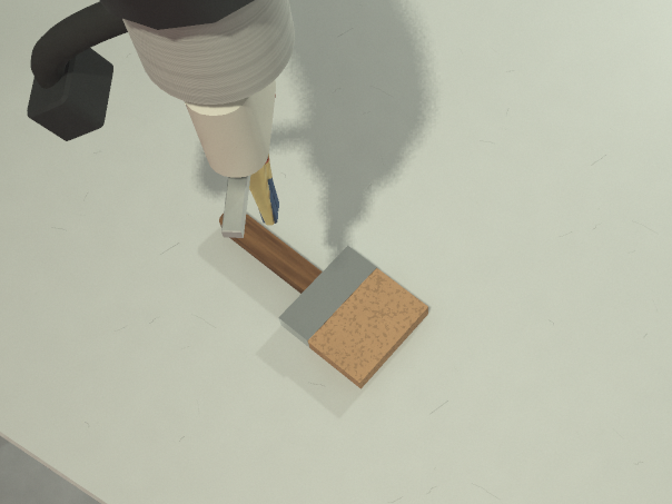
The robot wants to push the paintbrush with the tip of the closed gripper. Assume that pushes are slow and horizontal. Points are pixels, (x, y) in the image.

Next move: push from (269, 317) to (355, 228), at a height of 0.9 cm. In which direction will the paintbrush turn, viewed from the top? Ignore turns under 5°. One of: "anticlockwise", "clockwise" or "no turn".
clockwise
